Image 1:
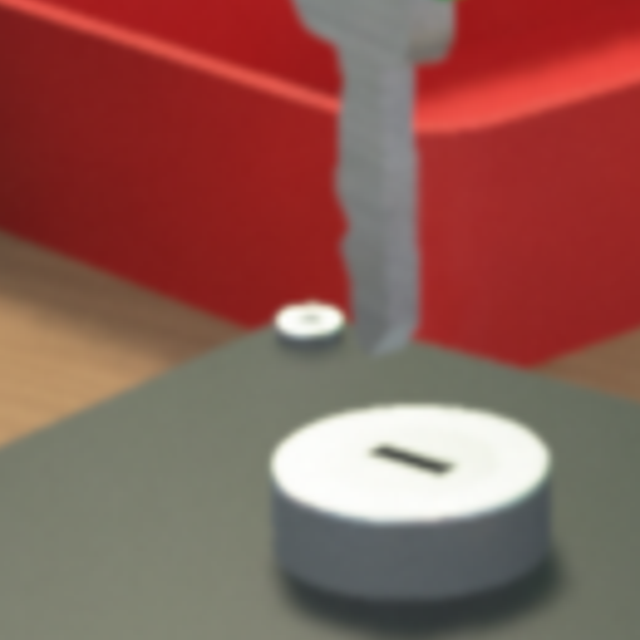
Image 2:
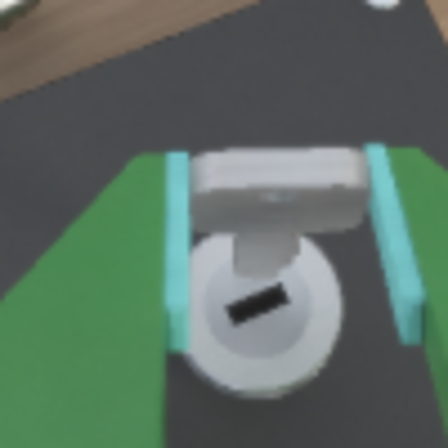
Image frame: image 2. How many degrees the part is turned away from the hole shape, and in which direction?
21.0° clockwise
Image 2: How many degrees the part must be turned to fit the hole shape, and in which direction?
21.0° counterclockwise
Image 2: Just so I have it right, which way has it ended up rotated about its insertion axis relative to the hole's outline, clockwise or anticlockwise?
Clockwise
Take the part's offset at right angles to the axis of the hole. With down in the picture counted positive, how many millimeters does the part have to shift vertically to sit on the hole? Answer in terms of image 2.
2.4 mm
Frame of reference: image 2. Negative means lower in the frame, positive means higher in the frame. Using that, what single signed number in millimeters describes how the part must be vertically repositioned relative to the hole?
-2.4 mm
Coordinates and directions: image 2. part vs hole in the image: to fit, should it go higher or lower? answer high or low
low
